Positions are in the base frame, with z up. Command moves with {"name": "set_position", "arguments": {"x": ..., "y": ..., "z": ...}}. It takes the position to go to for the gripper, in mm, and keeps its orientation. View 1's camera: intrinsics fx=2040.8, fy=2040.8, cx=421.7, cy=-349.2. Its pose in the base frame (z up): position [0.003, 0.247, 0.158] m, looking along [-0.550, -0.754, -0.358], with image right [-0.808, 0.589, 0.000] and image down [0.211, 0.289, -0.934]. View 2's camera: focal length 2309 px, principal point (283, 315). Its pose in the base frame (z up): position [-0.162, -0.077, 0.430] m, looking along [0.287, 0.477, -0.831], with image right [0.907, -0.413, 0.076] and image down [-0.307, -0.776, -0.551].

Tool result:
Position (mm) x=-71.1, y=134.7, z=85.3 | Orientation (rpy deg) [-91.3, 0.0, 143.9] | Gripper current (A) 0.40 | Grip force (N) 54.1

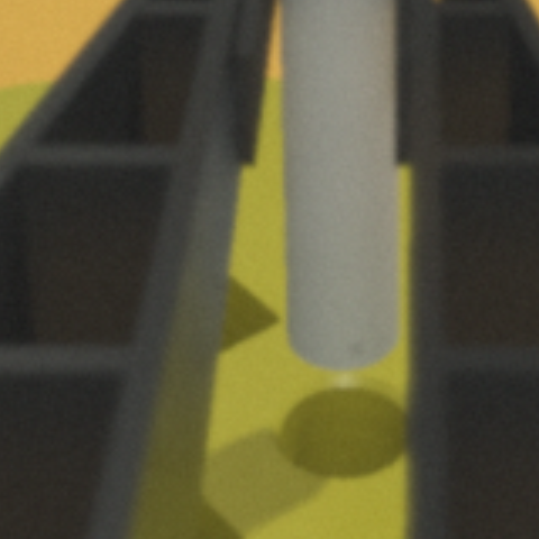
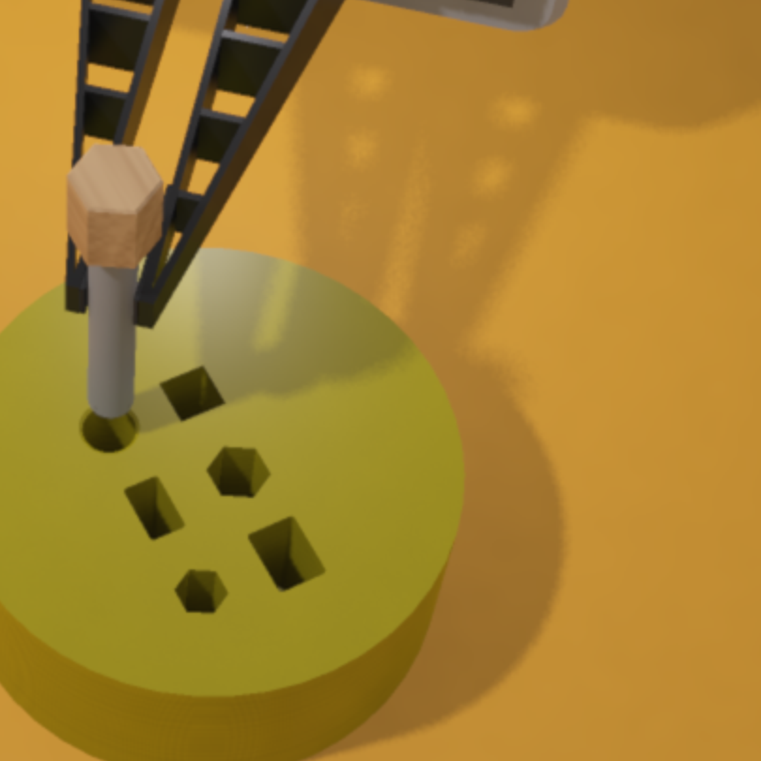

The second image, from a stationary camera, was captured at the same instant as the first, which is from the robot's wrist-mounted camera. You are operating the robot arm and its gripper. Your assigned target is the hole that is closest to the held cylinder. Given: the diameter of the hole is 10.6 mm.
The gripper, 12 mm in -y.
{"name": "set_position", "arguments": {"x": -71.1, "y": 122.7, "z": 85.3}}
